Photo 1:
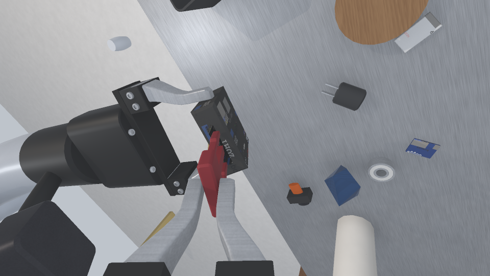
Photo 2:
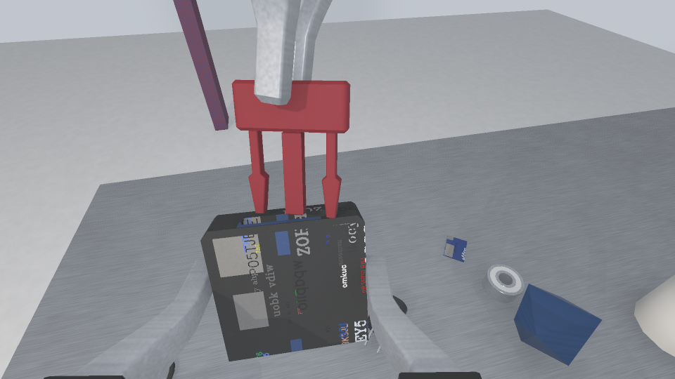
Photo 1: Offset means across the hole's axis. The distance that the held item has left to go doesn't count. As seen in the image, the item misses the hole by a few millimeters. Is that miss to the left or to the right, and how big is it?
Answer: To the right, 1 mm

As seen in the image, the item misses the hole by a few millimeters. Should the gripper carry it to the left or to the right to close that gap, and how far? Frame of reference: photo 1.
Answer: To the left, 1 mm

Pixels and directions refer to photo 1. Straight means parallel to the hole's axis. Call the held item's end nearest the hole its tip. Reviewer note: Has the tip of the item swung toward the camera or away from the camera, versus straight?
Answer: The tip has swung 3° toward the camera.

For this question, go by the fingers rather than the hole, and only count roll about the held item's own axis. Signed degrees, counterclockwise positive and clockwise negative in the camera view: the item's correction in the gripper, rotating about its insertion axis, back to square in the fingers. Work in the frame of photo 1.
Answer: -7°

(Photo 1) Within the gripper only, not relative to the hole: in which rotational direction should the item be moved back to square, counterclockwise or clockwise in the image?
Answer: Clockwise

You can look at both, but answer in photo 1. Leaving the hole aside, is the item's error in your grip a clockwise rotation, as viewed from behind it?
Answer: No

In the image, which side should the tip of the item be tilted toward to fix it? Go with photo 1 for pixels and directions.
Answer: Right

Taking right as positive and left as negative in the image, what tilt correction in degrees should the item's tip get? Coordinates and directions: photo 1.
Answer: 2°

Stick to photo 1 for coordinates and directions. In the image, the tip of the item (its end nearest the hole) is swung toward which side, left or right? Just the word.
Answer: left

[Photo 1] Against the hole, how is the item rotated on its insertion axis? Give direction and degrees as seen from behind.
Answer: Clockwise 15°

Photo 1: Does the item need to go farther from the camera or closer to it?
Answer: Closer to the camera, by 2 mm.
